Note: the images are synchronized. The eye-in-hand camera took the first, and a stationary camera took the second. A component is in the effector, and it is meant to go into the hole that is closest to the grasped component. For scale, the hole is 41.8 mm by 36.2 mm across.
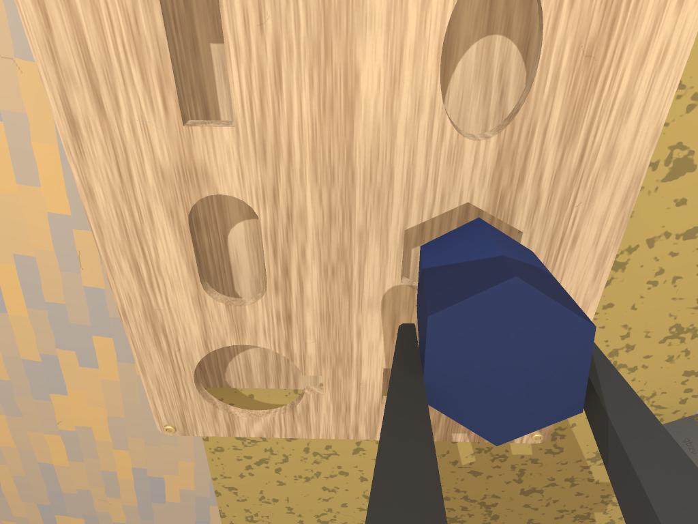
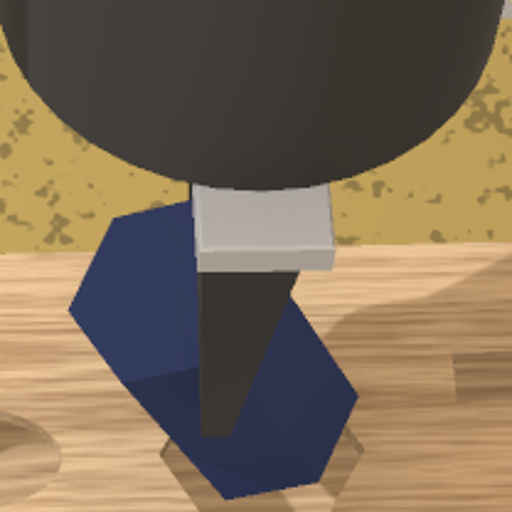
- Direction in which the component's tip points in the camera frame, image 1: [0.10, -0.27, 0.96]
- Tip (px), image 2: (265, 414)

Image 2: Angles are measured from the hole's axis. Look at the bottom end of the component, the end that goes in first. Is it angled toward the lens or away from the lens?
away

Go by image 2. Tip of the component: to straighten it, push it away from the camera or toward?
Toward
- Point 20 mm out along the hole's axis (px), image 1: (468, 300)

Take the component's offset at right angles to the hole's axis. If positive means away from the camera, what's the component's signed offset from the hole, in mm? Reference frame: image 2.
+2.9 mm
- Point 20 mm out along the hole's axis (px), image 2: (268, 402)

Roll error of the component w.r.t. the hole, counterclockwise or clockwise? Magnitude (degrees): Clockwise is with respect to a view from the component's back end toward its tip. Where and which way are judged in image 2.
0 degrees
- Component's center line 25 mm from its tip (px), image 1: (484, 308)
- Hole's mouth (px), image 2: (261, 451)
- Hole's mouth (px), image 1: (459, 258)
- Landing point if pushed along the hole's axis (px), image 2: (262, 439)
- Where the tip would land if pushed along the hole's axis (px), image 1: (468, 259)
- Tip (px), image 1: (473, 279)
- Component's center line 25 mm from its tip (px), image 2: (226, 364)
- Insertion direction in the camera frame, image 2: [0.00, 0.44, 0.90]
